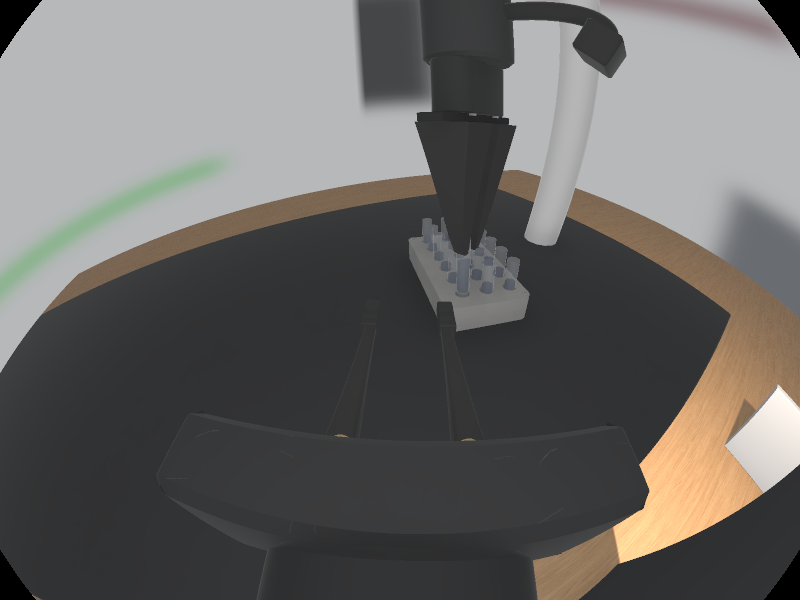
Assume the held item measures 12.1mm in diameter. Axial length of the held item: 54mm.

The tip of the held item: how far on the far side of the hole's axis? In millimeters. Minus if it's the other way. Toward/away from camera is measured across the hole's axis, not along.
+0.1
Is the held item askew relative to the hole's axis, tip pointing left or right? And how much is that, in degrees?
2° right
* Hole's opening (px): (462, 293)
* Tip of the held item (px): (462, 291)
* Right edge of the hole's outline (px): (469, 293)
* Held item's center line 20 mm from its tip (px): (463, 272)
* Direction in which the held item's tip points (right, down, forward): [0.09, 0.82, 0.57]
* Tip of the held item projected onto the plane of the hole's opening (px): (462, 293)
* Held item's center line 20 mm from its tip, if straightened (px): (463, 272)
